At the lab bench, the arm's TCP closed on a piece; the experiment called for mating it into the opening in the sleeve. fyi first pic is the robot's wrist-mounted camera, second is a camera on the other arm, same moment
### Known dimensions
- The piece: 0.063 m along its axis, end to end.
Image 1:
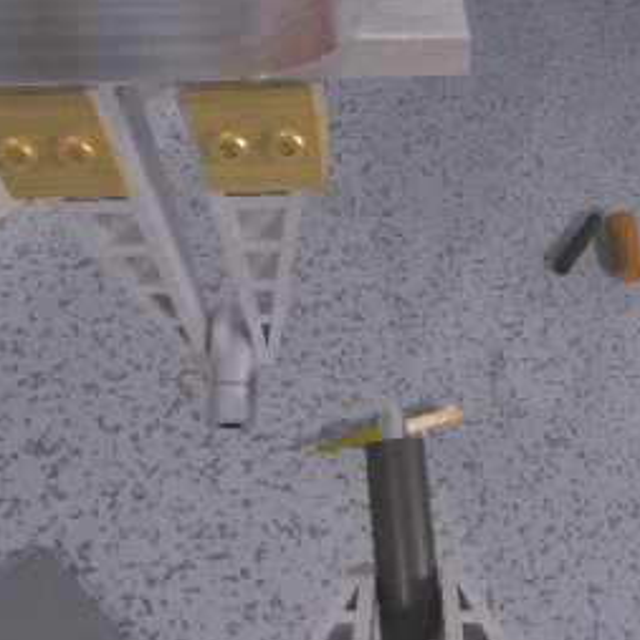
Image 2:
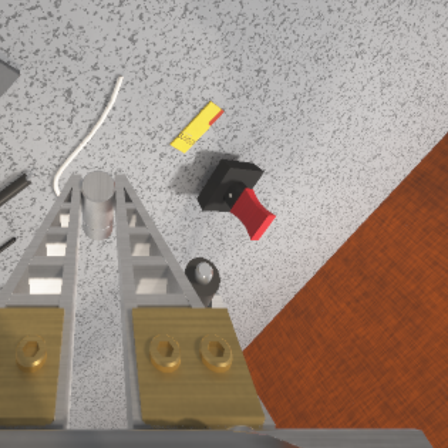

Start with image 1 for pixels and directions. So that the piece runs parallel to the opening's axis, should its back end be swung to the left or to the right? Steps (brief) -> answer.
Tip at (391, 406)
30 mm back along its center line: (407, 583)
If it were straight, that would be at (397, 585)
The difference has a component of 11.9 px to the right
At about 5.99 px/mm, that's 11.9 / 5.99 = 2.0 mm
Its back end leans asin(2.0 / 30) = 4° that way, so its tip points to the left
=> Left
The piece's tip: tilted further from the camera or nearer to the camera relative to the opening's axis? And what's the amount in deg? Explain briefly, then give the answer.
If it were straight, the piece would be seen about 78° from end-on
It's seen about 82° from end-on
Its back end leans 82 - 78 = 4° further from the camera, so its tip points nearer to the camera
=> Nearer, 4 degrees
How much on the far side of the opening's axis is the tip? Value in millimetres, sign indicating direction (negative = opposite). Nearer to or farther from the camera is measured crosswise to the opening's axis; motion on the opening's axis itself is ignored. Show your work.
Image 1: tip at (391, 406), opening at (230, 425)
Image 2: tip at (205, 269), opening at (98, 225)
Let g be the gap along the axis, d the offset away from image 1's camera, and s the offset to the right in image 1
s ≈ 29.2 mm
In image 1 it looks -3.5 mm out along the axis: 0.98 g + 0.19 d - 0.02 s = -3.5
In image 2 it looks 11.7 mm out along the axis: 0.42 g - 0.9 d - 0.13 s = 11.7
Solving: g = 0.3 mm, d = -17.1 mm
=> -17.1
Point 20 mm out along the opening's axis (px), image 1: (226, 532)
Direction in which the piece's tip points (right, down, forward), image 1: [-0.10, -0.97, 0.22]
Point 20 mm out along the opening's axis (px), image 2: (98, 252)
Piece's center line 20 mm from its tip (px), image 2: (196, 288)
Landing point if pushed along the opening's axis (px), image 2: (205, 269)
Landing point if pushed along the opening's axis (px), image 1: (391, 404)
